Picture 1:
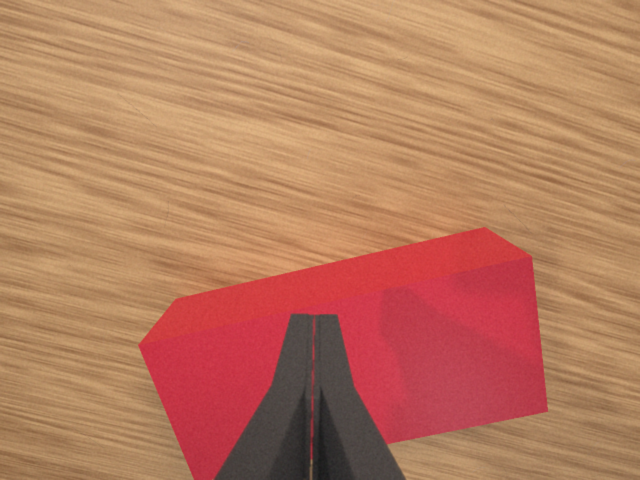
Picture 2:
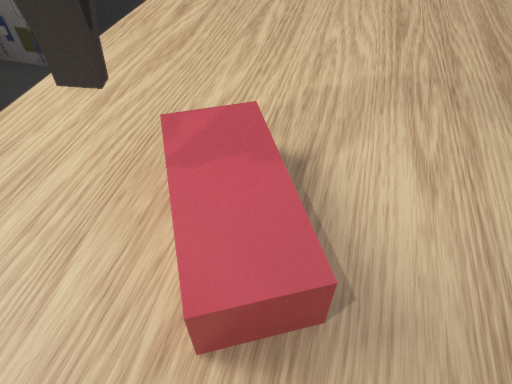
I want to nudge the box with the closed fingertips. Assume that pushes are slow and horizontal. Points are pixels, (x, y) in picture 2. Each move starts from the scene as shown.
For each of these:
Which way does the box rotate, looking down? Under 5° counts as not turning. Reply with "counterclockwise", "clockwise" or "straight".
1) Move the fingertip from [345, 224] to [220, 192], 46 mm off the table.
clockwise
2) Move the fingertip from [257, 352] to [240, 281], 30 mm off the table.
straight
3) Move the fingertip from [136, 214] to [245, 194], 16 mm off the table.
clockwise
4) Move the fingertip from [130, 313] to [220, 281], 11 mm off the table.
counterclockwise
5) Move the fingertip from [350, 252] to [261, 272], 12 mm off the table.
clockwise
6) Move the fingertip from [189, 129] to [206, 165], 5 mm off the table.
straight
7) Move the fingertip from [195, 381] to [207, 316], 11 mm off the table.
straight
